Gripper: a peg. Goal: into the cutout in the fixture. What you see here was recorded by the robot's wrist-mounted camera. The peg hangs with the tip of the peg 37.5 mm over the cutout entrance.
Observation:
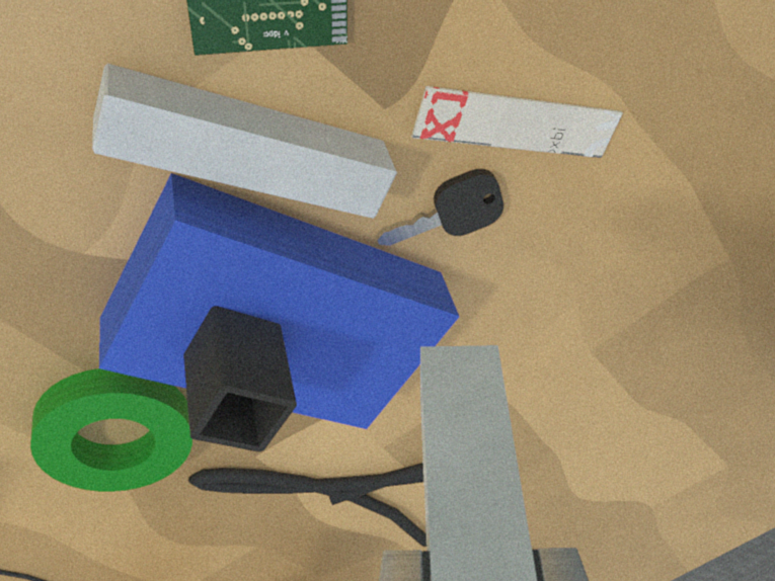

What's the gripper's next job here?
Swing the peg's rear end 12° right and 9° away from the camera, pivoting on its tip. Twist it 33° clockwise, as seen from its rear end. Shift the peg 53.5 mm left and 41.5 mm away from the camera. Then push it straight in.
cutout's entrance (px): [243, 420]
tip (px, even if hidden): [457, 373]
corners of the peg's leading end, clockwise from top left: [423, 347], [494, 345], [490, 398], [423, 399]
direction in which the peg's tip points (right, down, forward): [0.00, -0.63, 0.77]
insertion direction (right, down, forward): [-0.22, -0.71, 0.67]
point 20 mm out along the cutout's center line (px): [251, 477]
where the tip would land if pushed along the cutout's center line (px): [415, 264]
